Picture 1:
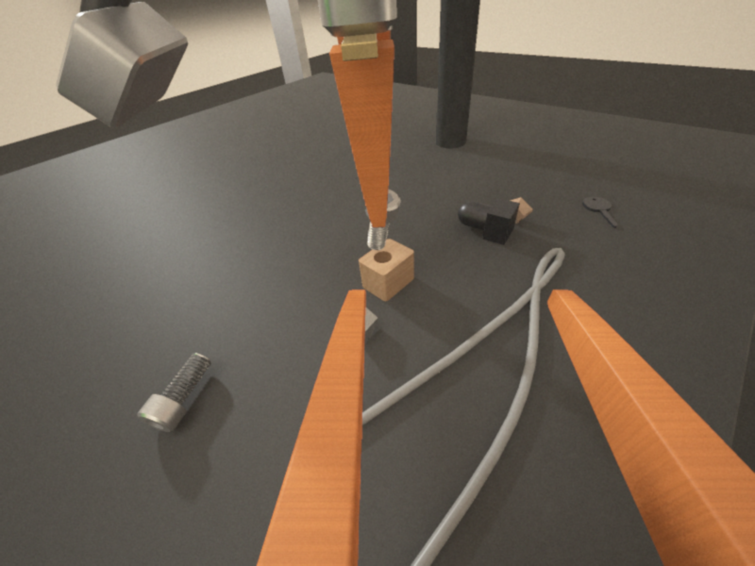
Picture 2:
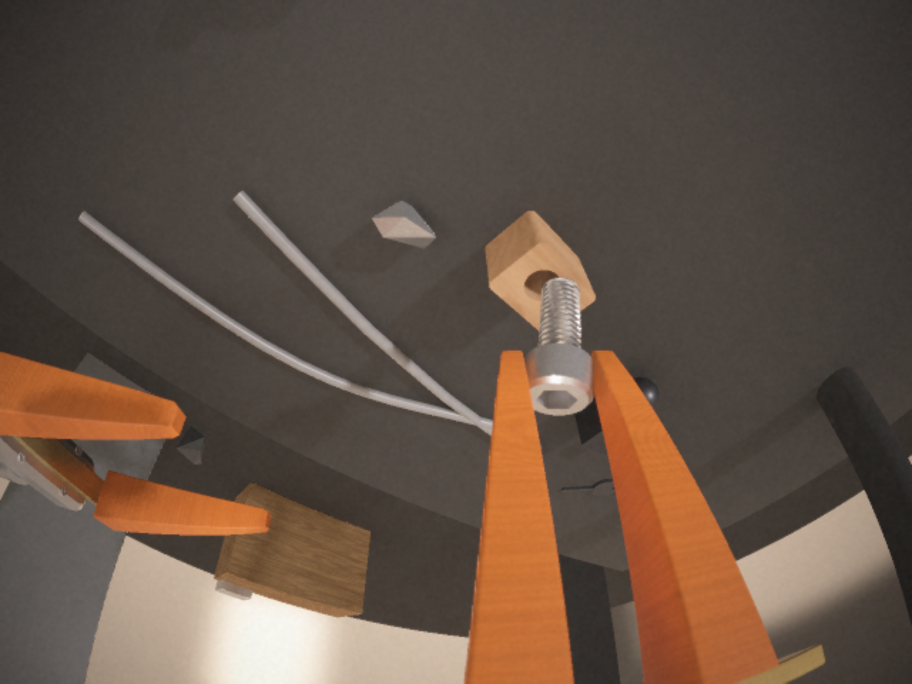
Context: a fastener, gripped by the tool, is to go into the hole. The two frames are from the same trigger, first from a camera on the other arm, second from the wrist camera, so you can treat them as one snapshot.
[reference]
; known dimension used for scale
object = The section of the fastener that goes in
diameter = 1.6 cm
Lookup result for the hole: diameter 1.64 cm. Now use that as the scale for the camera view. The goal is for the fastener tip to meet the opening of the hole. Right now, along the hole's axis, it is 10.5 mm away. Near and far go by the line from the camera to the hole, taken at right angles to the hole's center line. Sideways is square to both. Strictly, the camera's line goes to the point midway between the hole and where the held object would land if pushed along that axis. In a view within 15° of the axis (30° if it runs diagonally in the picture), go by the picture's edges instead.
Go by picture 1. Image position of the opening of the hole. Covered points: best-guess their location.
(382, 257)
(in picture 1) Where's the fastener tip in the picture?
(376, 244)
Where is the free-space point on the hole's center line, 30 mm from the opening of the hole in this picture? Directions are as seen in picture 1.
(380, 228)
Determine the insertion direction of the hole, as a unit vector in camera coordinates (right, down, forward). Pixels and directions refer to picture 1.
[0.08, 0.72, 0.69]
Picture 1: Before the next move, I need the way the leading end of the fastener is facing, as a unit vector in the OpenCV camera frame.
[-0.12, 0.58, 0.81]
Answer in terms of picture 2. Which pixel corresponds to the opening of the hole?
(542, 285)
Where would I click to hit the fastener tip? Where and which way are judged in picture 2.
(560, 290)
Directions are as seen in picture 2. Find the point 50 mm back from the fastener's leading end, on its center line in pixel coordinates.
(556, 397)
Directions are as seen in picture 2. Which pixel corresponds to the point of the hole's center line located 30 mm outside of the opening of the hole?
(555, 330)
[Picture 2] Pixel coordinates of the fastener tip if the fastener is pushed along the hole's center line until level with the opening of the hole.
(556, 276)
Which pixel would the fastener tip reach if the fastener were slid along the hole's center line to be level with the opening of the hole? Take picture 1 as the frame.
(377, 253)
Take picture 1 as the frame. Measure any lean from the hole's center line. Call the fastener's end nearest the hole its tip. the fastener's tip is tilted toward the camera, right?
no
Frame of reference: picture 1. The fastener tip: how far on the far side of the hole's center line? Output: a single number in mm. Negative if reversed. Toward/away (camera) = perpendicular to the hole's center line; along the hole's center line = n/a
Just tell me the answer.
5.5
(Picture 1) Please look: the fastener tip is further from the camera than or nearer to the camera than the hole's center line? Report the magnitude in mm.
Further, 5.5 mm
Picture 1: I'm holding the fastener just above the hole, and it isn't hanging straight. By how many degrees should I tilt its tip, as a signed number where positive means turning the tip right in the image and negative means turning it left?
11°
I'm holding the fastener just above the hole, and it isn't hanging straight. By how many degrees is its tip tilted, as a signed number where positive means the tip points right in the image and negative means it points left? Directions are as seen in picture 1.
-11°
